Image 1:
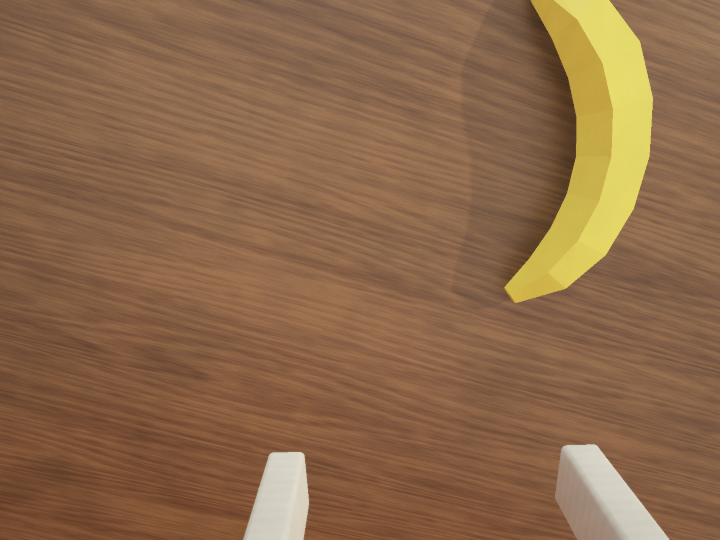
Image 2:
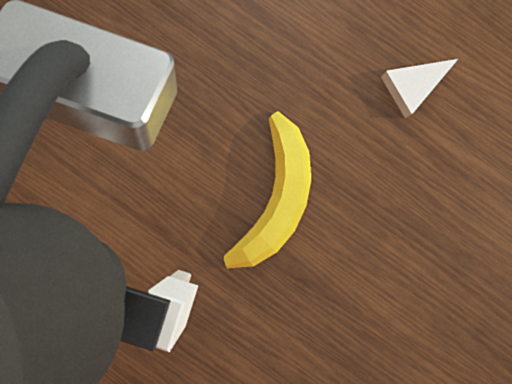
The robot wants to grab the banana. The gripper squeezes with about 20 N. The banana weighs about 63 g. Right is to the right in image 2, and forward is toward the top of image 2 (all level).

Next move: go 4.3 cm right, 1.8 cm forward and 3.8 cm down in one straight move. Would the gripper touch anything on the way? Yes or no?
No
